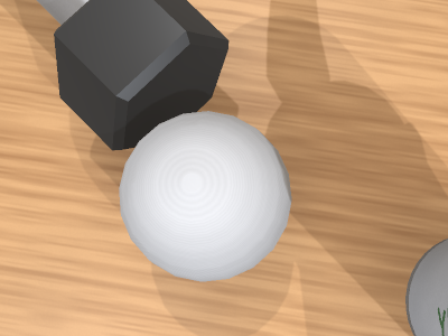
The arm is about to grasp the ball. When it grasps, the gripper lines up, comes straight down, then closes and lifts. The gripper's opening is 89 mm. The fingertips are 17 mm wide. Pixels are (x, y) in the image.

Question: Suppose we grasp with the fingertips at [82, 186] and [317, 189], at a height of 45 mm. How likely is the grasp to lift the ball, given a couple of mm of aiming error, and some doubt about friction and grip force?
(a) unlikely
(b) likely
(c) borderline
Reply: c
